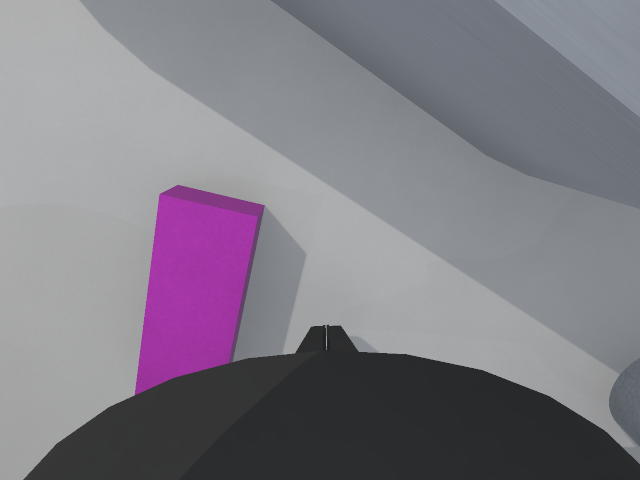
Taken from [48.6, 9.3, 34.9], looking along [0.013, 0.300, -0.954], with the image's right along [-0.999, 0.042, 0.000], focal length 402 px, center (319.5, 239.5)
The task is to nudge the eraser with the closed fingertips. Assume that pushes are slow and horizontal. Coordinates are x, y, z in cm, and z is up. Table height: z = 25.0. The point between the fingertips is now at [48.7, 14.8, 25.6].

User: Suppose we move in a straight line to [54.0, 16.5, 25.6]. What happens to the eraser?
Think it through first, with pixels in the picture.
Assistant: The push goes from [326, 333] to [135, 394].
In the picture, it goes mostly left.
The center of mass is at [198, 302].
The push's line passes below the center of mass.
Pushing left, below the center of mass, turns it clockwise.
Answer: It slides, and turns clockwise by about 35° (seen from above).

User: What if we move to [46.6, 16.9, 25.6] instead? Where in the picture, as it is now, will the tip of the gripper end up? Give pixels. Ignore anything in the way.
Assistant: [404, 394]

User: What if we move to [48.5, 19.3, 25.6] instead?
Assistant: [336, 466]

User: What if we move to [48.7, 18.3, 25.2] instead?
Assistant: [330, 430]
